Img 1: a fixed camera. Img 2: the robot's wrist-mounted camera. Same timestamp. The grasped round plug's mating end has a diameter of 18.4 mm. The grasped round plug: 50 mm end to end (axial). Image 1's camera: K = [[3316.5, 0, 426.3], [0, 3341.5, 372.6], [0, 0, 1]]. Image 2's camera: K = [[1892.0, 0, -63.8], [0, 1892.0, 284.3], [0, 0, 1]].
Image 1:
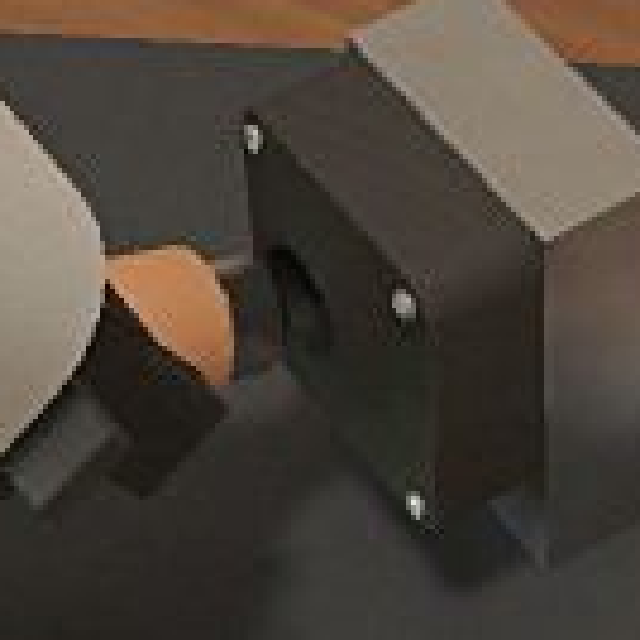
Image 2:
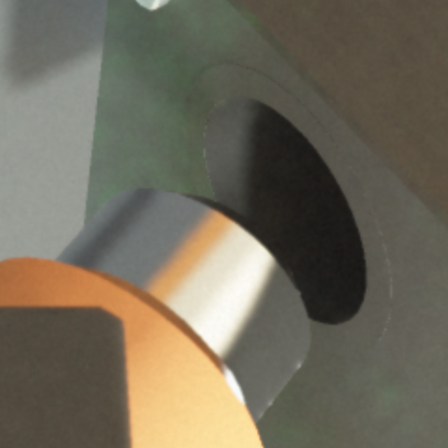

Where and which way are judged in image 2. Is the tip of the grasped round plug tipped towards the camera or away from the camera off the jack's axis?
Away
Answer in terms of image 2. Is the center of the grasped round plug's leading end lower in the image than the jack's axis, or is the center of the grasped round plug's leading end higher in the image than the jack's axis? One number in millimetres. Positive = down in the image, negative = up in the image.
+1
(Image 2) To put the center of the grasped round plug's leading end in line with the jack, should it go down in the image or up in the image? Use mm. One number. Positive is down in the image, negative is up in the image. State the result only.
-1
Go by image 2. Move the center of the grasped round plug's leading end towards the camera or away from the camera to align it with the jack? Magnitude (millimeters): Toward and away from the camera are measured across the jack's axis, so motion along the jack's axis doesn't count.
0 mm
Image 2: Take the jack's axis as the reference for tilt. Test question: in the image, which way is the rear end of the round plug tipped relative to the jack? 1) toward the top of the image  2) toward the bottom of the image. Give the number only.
2
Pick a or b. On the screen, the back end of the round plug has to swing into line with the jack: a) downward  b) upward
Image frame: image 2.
b
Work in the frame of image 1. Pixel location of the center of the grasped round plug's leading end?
(264, 312)
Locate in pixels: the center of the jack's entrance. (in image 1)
(300, 298)
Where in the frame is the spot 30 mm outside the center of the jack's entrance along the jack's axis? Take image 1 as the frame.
(133, 383)
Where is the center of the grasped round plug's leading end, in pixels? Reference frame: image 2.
(220, 261)
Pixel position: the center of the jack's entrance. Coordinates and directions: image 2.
(282, 211)
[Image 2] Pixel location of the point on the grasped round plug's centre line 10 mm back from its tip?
(145, 352)
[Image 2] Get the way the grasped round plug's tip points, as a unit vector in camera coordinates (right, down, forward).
[0.61, -0.66, 0.45]
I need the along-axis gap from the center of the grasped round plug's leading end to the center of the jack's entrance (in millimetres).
7 mm
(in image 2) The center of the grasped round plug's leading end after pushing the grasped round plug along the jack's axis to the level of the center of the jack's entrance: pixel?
(291, 222)
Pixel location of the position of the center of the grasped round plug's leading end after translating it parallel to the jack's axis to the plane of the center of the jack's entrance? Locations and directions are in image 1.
(300, 294)
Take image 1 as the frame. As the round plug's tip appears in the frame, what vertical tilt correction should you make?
Tip tilted up
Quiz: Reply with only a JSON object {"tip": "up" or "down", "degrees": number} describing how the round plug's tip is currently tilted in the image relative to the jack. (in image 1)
{"tip": "down", "degrees": 13}
